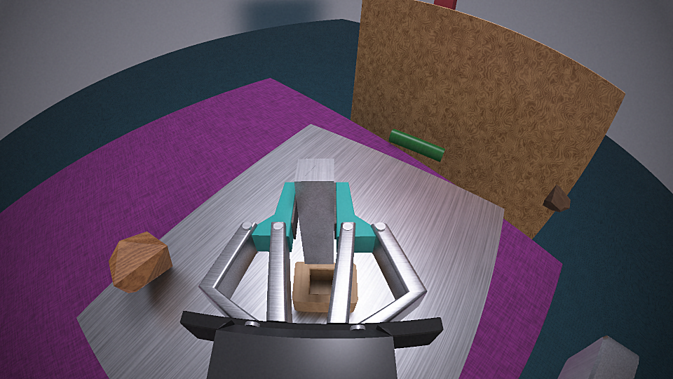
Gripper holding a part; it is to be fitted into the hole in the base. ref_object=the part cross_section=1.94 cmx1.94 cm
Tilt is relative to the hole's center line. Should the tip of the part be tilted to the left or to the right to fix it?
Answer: The tip should be tilted to the left.
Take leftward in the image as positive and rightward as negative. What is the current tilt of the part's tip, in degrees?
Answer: -3.1°
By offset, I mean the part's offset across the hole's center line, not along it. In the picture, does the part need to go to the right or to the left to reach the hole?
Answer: It needs to go to the right.
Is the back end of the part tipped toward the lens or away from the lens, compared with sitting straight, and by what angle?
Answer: Away from the lens, 4.1°
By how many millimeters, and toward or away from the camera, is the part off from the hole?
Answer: 5.5 mm away from the camera.
